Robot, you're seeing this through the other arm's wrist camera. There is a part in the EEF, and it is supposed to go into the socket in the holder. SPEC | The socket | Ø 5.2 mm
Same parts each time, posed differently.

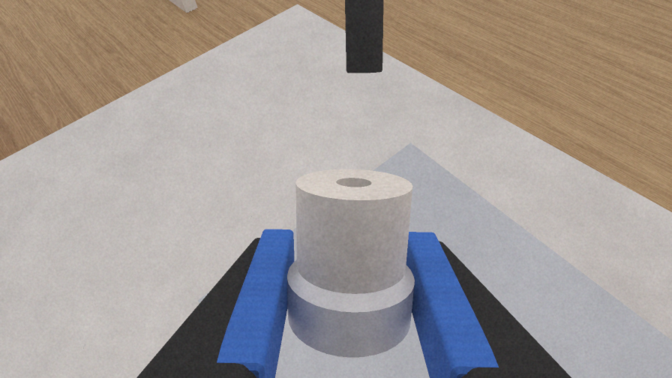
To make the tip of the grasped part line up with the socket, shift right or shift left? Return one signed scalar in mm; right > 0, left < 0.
-1
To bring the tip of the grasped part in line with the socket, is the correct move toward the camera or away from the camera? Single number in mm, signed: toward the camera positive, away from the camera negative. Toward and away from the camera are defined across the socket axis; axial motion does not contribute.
-2
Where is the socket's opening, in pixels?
[353, 182]
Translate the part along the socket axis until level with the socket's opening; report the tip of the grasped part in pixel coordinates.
[359, 186]
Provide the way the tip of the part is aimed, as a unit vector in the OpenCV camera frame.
[0.03, 0.93, 0.36]
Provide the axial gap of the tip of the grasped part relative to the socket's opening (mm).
15 mm

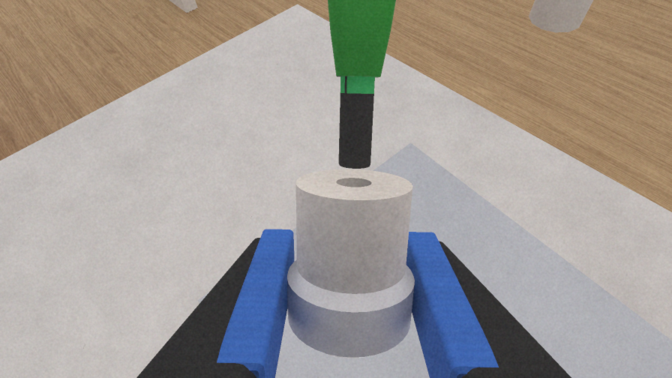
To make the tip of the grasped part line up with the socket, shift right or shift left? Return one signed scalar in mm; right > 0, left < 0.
0
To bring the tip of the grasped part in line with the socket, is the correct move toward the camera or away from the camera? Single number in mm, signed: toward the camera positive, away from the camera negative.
0
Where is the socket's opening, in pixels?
[353, 182]
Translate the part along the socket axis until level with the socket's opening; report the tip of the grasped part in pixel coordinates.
[353, 182]
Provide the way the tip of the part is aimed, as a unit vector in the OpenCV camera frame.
[-0.02, 0.96, 0.28]
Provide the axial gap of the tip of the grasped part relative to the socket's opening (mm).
3 mm

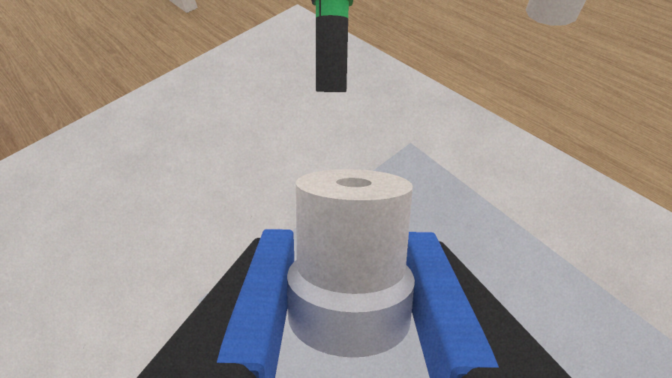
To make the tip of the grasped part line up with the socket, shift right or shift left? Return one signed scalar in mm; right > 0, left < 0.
4
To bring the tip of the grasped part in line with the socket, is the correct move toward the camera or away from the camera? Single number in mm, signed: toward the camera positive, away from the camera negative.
5
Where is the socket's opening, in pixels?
[353, 182]
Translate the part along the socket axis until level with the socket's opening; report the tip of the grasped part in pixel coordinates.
[329, 174]
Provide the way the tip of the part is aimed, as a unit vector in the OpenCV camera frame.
[-0.02, 0.96, 0.27]
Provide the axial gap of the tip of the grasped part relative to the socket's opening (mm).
13 mm

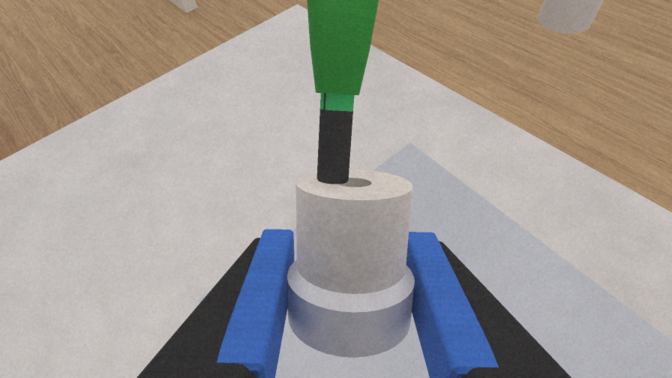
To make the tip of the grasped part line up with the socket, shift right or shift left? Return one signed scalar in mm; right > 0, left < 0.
3
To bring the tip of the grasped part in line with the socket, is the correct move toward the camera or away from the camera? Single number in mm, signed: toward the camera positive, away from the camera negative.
0
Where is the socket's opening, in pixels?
[353, 182]
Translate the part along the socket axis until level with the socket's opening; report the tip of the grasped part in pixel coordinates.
[332, 182]
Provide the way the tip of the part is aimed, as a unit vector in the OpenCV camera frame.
[-0.06, 0.96, 0.26]
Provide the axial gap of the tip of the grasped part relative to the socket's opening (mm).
0 mm

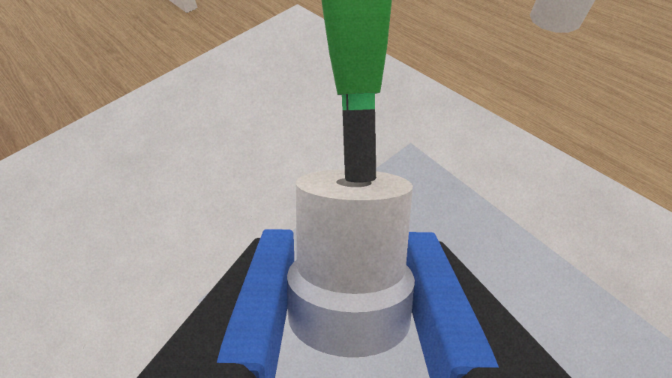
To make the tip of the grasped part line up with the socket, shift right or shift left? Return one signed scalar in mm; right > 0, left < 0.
-1
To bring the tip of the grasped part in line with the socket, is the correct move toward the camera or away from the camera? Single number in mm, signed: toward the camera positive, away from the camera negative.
1
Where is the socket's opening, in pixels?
[353, 182]
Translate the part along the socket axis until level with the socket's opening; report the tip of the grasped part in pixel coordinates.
[360, 181]
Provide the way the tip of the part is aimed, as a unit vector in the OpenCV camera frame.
[0.04, 0.97, 0.23]
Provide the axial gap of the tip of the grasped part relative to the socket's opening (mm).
0 mm

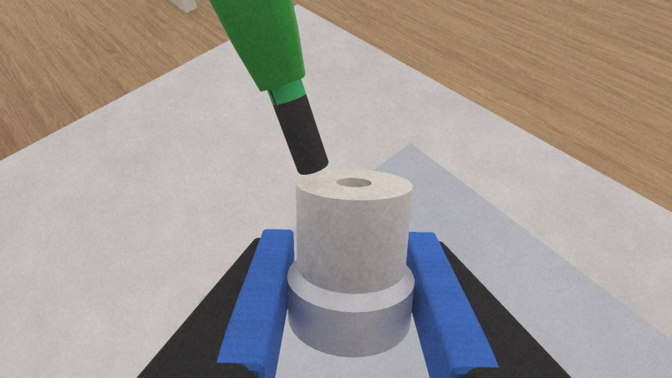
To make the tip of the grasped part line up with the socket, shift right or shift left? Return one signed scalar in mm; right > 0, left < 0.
6
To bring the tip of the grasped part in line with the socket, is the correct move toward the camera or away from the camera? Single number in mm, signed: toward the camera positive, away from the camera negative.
-1
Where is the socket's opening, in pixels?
[353, 182]
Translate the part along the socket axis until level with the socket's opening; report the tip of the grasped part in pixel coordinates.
[313, 183]
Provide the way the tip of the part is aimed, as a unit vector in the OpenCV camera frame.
[0.29, 0.87, 0.40]
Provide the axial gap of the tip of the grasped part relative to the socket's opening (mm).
2 mm

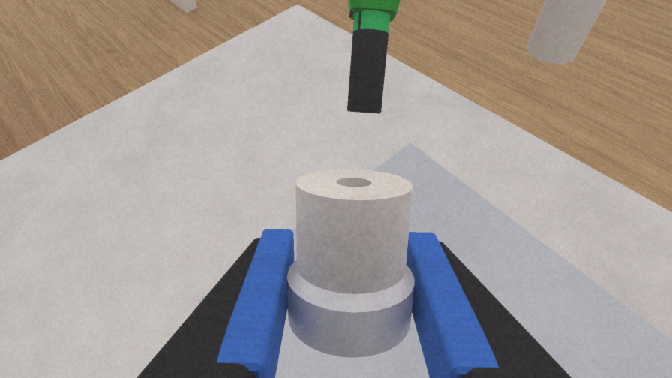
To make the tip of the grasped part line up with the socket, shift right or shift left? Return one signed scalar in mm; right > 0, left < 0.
-1
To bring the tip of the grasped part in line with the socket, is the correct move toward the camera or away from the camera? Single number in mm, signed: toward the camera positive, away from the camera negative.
-1
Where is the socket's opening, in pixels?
[353, 182]
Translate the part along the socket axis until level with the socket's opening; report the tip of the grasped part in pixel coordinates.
[360, 184]
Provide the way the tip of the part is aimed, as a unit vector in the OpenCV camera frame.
[-0.07, 0.97, 0.21]
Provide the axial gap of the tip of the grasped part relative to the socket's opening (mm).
10 mm

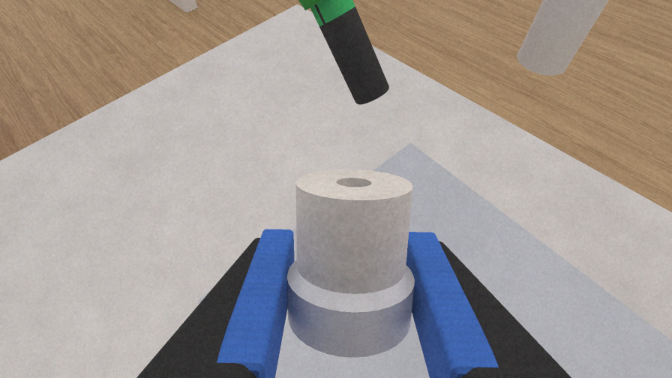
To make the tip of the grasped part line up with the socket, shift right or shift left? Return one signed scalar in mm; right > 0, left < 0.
-2
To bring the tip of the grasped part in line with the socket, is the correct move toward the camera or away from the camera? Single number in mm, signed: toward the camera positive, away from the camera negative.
-4
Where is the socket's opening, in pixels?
[353, 182]
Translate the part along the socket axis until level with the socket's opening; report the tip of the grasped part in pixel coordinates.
[368, 189]
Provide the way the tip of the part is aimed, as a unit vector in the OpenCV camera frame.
[0.45, 0.78, 0.43]
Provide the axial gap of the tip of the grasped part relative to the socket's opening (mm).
12 mm
